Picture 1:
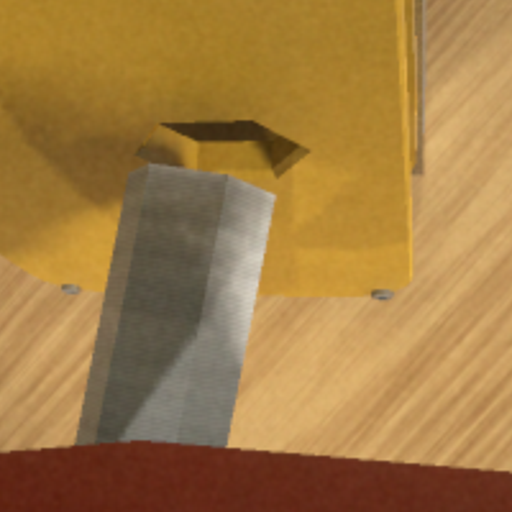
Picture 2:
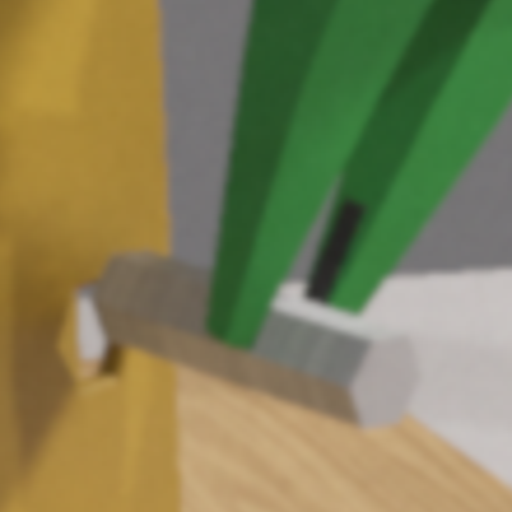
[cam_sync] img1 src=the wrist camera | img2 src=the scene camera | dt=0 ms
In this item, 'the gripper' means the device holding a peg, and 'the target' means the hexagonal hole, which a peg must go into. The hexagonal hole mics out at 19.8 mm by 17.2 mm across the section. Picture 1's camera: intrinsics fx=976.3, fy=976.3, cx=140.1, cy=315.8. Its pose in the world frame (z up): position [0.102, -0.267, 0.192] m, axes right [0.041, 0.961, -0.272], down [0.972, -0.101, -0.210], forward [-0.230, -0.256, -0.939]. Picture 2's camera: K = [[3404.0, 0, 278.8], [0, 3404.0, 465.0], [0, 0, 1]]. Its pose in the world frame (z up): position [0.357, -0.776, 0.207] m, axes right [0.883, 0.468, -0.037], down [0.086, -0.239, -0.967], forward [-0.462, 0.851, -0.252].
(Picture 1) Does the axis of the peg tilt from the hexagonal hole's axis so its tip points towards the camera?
yes

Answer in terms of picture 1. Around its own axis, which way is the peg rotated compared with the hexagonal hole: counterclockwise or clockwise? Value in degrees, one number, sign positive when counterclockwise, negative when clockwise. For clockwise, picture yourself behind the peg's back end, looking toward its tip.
-4

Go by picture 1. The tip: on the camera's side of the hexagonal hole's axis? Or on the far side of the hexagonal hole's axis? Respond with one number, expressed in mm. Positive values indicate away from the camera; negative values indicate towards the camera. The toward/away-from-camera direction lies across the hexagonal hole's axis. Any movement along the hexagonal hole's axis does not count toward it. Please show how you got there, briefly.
Picture 1: tip at (200, 183), hexagonal hole at (220, 153)
Picture 2: tip at (125, 294), hexagonal hole at (98, 334)
Let g be the gap along the axis, d the offset away from picture 1's camera, and s the offset to the right in picture 1
s ≈ -2.0 mm
In picture 1 it looks 3.5 mm out along the axis: 0.93 g + 0.36 d = 3.5
In picture 2 it looks -7.4 mm across the axis (down is positive): 1.0 d - 0.04 s = -7.4
Solving: g = 6.7 mm, d = -7.5 mm
=> -7.5

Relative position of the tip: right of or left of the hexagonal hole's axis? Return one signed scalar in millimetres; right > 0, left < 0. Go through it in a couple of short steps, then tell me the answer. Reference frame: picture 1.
Tip at (200, 183), hexagonal hole at (220, 153)
Gap along the axis ≈ 6.7 mm
Pushed straight in, it lands at (204, 128)
Its miss has a component of 17.1 px left
Scale that way ≈ 8.52 px/mm
Offset = 17.1 / 8.52 = 2.0 mm
=> -2.0

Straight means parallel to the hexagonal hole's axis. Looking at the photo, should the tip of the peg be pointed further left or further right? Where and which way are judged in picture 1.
It should be pointed further left.

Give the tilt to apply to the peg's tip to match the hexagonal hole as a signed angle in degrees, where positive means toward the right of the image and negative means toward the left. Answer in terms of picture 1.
-7°
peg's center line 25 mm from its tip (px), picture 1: (157, 402)
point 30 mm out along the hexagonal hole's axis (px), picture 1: (202, 398)
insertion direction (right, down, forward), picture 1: [0.08, -0.98, 0.19]
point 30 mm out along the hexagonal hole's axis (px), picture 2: (238, 351)
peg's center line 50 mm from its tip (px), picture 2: (339, 366)
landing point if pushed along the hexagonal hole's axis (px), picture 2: (95, 290)

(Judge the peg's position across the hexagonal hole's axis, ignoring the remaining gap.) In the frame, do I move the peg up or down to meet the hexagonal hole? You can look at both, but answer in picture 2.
down

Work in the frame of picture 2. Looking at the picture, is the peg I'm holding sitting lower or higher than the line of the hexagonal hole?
higher
